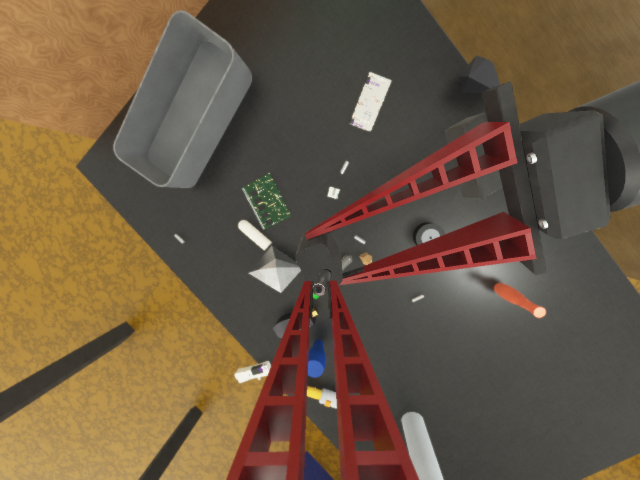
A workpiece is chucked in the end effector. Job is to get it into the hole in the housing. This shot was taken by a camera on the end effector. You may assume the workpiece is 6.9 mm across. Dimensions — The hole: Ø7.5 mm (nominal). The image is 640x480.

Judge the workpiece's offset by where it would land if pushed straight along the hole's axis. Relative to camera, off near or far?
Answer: Near

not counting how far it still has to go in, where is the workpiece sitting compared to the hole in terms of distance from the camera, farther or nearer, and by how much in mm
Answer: nearer, 4.0 mm

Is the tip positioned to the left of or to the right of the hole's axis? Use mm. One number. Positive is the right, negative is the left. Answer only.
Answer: -0.4

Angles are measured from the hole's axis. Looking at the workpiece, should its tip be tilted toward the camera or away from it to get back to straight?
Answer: toward

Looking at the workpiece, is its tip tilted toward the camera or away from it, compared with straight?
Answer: away

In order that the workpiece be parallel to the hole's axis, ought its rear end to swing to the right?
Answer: yes

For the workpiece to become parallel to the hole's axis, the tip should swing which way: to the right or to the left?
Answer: left

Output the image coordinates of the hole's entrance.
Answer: (325, 274)

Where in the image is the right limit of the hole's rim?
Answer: (331, 274)

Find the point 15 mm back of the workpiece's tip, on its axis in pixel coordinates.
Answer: (320, 285)

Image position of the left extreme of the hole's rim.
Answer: (320, 273)

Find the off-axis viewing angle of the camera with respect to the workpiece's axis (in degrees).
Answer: 24

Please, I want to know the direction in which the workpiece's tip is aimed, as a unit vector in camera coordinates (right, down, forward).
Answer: [0.18, -0.26, 0.95]

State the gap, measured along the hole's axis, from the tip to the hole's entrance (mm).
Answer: 8.1

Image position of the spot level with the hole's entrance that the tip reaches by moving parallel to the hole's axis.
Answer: (325, 268)

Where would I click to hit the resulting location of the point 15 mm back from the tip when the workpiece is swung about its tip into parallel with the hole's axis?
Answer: (324, 288)

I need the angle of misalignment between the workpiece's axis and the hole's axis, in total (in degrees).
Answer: 11
